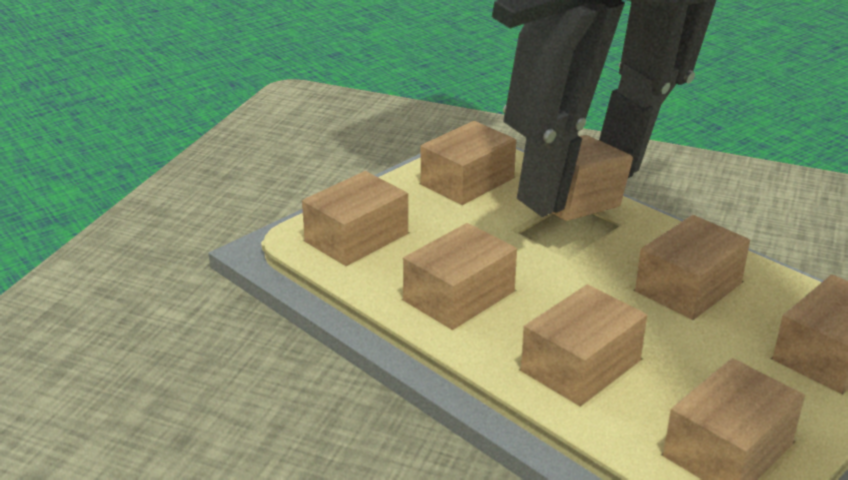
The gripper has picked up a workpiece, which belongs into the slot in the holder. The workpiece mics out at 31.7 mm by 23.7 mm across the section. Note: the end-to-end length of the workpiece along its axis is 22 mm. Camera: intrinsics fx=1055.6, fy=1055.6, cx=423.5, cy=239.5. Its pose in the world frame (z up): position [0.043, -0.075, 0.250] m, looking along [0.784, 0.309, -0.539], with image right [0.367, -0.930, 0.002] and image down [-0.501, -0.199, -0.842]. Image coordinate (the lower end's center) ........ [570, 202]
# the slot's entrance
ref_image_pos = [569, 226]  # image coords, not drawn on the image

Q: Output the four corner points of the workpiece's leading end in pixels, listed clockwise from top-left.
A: [524, 197], [574, 185], [616, 207], [566, 220]
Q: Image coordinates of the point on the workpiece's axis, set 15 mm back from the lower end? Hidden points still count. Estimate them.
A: [579, 166]
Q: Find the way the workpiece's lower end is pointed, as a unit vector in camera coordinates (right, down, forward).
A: [-0.15, 0.89, 0.43]
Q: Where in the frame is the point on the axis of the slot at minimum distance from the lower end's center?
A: [571, 210]
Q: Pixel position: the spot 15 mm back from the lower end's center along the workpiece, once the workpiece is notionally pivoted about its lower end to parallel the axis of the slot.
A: [573, 168]
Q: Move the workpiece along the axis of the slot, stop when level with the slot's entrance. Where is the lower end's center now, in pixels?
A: [569, 218]
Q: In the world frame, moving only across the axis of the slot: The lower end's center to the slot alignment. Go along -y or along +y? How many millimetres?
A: 1.7 mm -y
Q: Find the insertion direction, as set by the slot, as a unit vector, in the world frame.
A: [0.00, 0.00, -1.00]
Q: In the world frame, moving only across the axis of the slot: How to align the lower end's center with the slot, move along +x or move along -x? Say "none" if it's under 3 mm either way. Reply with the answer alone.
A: -x
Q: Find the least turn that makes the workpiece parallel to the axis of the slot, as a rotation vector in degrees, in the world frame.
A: [-5, -9, 0]
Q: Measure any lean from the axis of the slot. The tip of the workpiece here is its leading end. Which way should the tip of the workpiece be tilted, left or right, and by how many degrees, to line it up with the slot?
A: Right, 7 degrees
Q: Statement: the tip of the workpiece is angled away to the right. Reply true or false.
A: false
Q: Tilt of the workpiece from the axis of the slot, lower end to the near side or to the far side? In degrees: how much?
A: 8° to the near side
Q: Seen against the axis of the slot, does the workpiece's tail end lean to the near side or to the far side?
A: Far side
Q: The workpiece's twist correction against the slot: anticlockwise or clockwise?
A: The twist correction is anticlockwise.
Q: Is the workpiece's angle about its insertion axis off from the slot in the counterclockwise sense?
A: No.
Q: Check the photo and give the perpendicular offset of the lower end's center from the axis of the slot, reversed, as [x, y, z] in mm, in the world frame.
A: [-6.0, -1.7, 0.0]
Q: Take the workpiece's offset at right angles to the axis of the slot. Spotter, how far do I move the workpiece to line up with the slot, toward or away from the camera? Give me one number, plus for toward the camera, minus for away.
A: +6.2 mm
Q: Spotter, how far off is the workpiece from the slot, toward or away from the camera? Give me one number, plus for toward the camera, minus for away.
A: -6.2 mm
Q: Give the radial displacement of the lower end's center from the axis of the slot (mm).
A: 6.2
